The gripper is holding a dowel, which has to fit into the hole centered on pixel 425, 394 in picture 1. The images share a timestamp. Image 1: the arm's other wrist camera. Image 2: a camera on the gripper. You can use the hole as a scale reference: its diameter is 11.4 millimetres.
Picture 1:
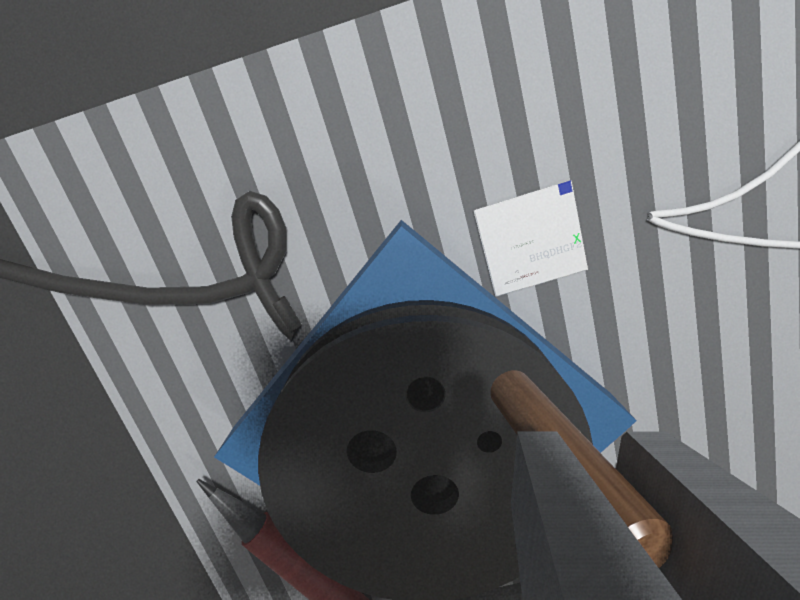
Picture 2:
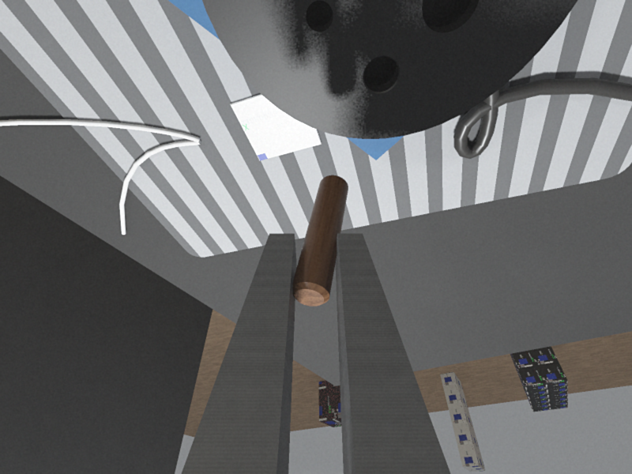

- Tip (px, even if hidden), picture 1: [508, 386]
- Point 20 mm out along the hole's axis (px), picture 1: [430, 434]
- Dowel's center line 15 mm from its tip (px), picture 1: [542, 427]
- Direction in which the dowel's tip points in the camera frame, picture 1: [-0.17, -0.31, 0.93]
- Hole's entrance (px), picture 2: [381, 75]
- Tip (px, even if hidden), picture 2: [334, 185]
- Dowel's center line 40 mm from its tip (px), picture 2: [310, 291]
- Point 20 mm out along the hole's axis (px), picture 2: [390, 104]
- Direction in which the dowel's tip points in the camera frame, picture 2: [0.17, -0.72, 0.67]
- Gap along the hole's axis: 32 mm
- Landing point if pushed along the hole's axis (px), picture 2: [331, 130]
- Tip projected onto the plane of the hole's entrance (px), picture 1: [481, 332]
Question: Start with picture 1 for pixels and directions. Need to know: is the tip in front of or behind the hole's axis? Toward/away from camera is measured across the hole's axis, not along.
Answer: In front
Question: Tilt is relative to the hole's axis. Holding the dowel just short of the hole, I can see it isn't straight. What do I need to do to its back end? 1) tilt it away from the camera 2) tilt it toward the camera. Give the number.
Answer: 2
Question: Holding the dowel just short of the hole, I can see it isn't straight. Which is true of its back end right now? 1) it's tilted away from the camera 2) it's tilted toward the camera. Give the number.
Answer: 1
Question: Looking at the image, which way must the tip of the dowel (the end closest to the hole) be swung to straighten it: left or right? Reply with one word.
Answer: right
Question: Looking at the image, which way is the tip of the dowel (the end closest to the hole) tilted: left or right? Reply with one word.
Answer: left
